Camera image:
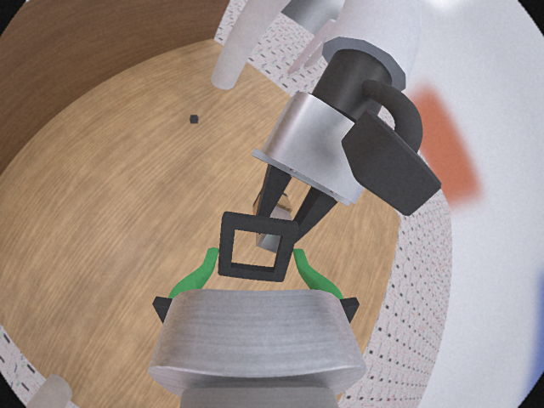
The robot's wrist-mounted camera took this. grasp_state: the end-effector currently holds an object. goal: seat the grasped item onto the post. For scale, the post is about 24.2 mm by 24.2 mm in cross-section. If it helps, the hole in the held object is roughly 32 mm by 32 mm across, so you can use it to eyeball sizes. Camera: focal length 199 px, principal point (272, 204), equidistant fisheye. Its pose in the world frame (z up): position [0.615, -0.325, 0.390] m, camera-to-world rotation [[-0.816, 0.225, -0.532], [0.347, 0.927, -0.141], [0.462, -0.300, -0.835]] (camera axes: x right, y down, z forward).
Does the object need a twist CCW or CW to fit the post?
It needs a 17° twist CW.

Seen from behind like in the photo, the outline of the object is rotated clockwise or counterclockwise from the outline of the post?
counterclockwise

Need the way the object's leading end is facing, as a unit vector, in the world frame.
[-0.51, -0.49, -0.71]

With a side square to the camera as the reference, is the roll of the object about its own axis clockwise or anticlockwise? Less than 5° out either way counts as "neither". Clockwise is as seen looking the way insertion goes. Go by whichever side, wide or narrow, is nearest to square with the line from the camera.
Clockwise

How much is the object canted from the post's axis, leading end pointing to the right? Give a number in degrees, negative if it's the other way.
0

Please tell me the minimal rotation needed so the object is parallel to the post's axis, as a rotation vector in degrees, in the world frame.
[-1, 1, 0]

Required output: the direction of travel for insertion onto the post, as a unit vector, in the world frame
[-0.52, -0.50, -0.69]

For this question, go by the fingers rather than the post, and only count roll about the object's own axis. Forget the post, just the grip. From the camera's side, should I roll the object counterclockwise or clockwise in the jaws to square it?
counterclockwise

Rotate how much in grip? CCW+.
+8°

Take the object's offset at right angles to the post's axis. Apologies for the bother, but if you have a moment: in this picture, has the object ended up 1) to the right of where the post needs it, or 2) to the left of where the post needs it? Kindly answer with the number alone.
2

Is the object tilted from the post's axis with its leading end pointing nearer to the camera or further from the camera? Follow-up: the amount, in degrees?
1° further

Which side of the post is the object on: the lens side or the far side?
the lens side

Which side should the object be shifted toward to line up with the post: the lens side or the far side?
the far side
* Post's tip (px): (276, 241)
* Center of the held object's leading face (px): (255, 247)
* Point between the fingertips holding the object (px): (255, 250)
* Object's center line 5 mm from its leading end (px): (255, 251)
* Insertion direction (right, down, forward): [-0.07, -0.37, 0.93]
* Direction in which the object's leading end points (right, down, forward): [-0.08, -0.35, 0.93]
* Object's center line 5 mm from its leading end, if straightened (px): (255, 251)
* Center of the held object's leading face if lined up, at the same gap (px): (278, 249)
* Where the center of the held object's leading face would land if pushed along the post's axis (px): (255, 239)
